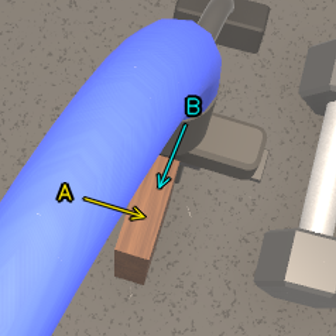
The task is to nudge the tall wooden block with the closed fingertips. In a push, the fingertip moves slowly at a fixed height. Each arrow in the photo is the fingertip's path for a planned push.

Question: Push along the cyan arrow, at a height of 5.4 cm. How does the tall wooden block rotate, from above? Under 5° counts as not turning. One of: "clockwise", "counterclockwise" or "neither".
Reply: neither
